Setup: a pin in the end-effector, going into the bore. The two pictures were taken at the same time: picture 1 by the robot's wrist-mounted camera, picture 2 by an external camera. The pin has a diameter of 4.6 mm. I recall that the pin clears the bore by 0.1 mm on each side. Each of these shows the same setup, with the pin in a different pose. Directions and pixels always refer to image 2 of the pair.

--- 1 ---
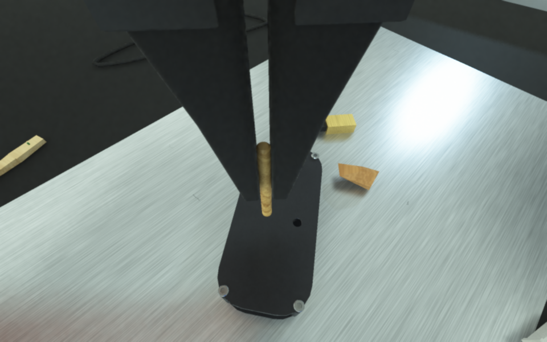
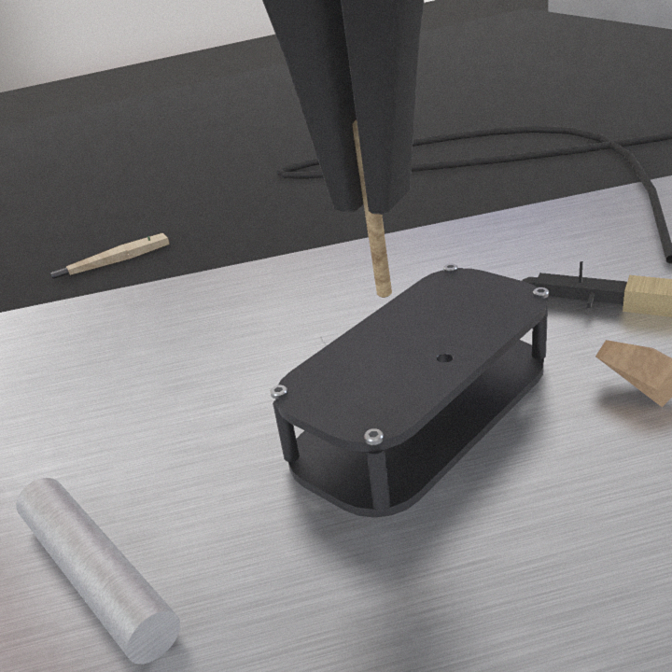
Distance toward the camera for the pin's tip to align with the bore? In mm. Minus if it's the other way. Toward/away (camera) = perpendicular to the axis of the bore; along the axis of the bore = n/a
5
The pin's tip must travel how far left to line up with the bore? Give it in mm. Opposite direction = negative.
-17
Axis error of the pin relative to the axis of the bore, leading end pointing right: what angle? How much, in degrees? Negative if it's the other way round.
2
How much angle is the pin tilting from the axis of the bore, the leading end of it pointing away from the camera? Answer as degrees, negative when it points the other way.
1
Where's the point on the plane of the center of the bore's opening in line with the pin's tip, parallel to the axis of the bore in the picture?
(390, 352)
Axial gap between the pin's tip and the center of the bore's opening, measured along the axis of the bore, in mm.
21 mm

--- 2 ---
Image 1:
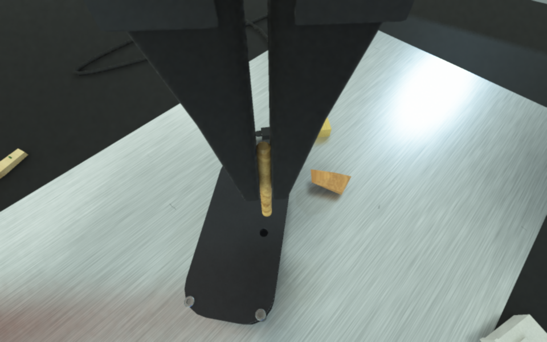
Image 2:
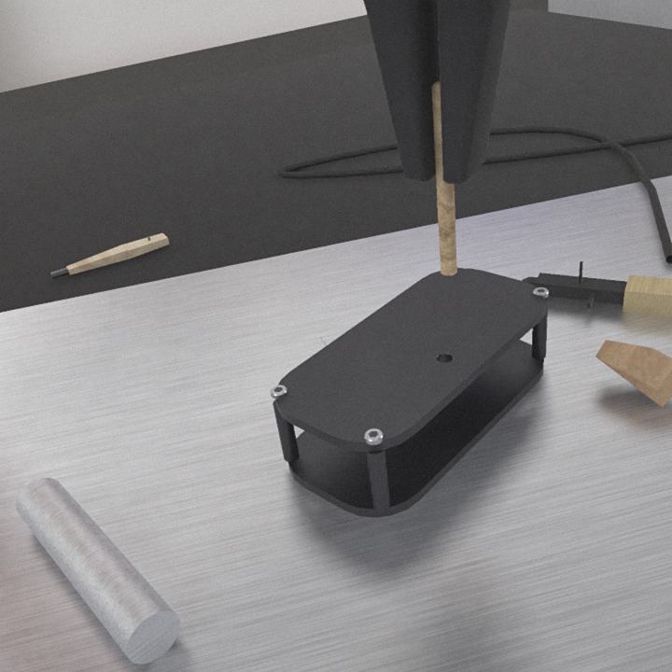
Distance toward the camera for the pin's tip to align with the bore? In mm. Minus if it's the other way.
-1
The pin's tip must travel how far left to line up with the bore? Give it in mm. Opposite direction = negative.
2
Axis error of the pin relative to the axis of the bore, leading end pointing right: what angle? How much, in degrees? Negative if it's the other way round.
0
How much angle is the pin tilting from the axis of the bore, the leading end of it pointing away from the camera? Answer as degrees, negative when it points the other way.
0
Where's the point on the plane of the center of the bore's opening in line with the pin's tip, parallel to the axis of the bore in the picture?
(452, 359)
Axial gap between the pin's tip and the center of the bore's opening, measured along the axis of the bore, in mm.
29 mm

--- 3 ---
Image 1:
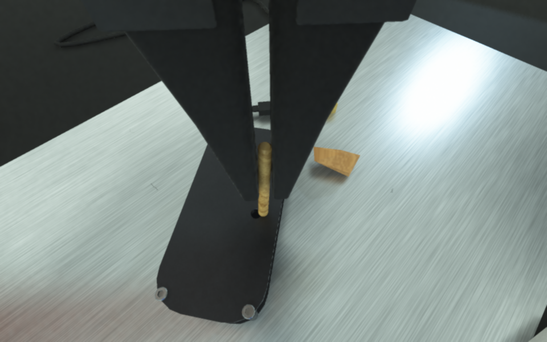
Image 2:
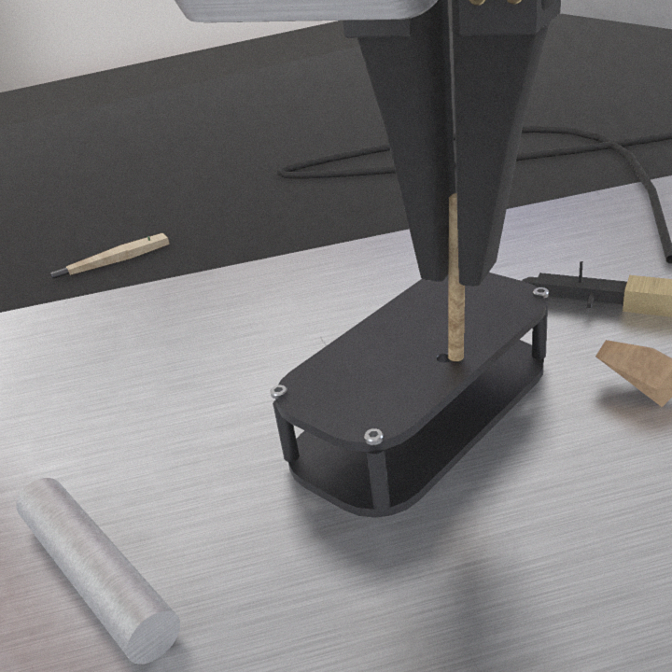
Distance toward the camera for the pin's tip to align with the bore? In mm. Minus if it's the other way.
-1
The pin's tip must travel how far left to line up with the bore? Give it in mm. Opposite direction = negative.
3
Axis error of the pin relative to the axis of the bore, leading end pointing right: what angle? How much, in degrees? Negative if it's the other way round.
-2
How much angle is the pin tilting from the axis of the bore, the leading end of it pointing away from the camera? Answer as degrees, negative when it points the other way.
1
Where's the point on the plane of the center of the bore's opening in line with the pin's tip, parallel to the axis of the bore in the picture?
(455, 359)
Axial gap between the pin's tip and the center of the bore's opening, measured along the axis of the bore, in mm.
0 mm

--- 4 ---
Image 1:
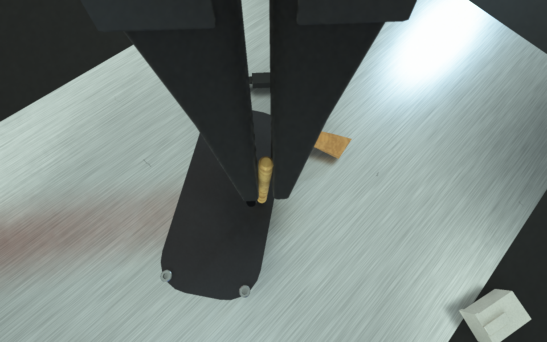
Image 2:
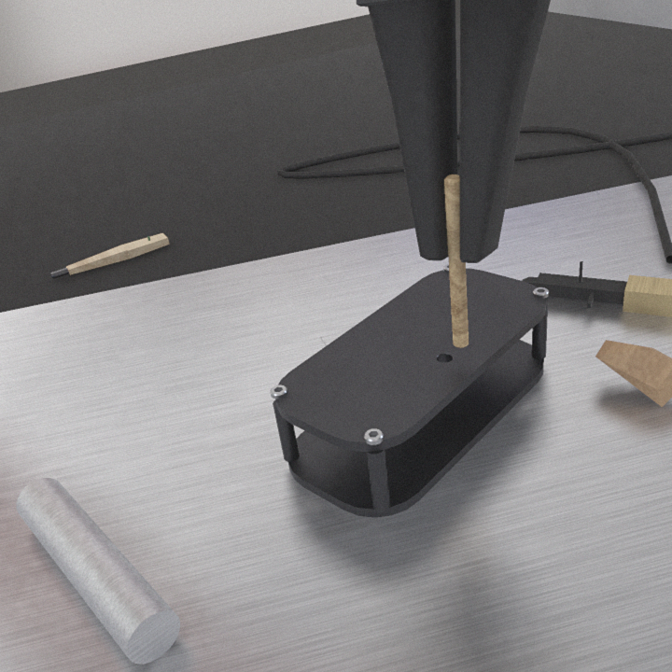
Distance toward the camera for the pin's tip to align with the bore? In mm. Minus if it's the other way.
-2
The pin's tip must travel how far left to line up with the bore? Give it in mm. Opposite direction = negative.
5
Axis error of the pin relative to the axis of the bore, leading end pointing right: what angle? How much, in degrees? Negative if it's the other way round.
1
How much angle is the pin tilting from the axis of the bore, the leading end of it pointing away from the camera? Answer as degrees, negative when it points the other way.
1
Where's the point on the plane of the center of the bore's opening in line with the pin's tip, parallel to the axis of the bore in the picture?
(461, 360)
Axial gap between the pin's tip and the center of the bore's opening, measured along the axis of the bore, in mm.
6 mm

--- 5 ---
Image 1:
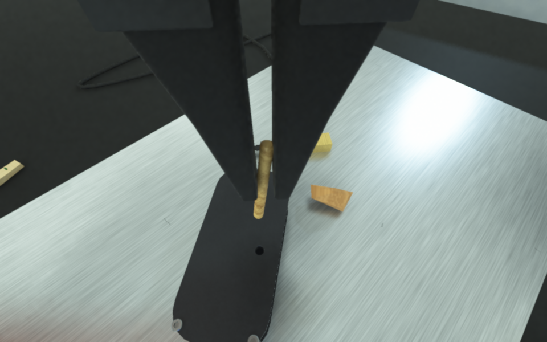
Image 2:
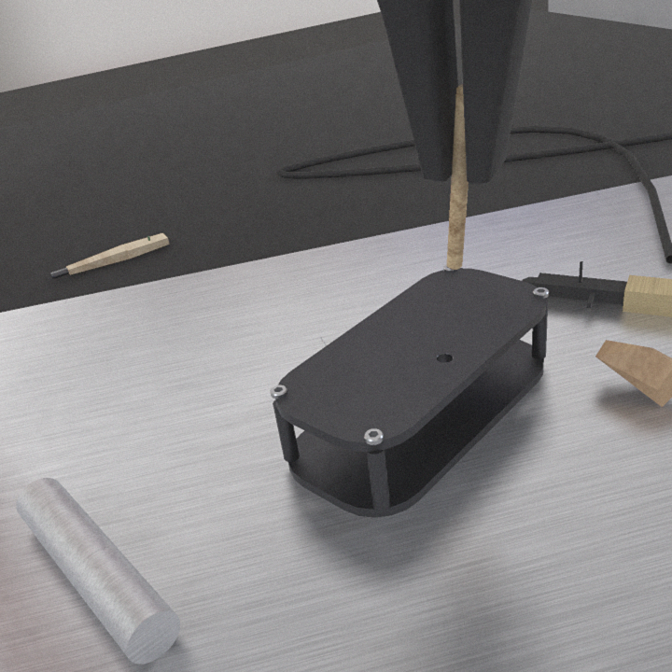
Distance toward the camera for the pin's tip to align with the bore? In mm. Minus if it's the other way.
7
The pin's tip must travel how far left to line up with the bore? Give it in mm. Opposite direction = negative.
4
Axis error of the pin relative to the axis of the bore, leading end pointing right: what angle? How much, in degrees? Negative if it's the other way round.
-5
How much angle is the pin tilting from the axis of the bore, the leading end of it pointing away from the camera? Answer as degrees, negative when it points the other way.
4
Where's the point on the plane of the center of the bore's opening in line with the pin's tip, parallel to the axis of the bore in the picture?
(457, 344)
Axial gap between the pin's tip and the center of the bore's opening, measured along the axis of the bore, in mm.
27 mm
